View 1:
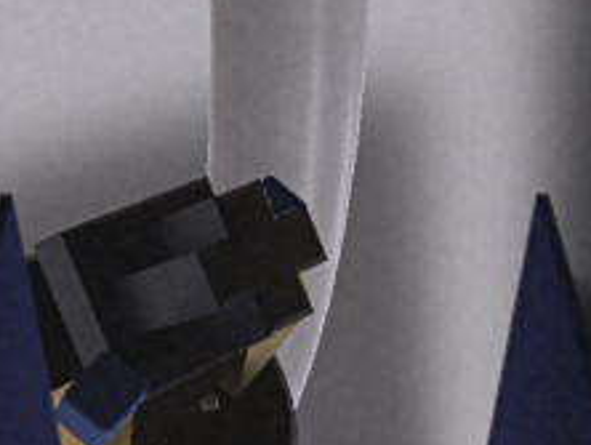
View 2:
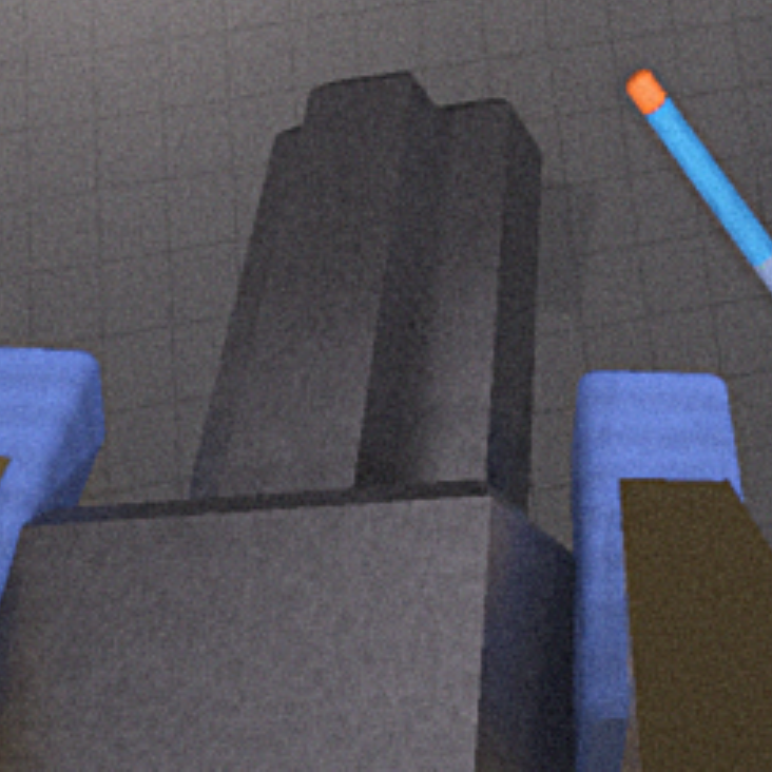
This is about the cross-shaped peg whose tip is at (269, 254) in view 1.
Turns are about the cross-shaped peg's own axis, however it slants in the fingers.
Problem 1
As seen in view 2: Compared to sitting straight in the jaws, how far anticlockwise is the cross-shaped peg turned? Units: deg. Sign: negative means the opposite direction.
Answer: 20
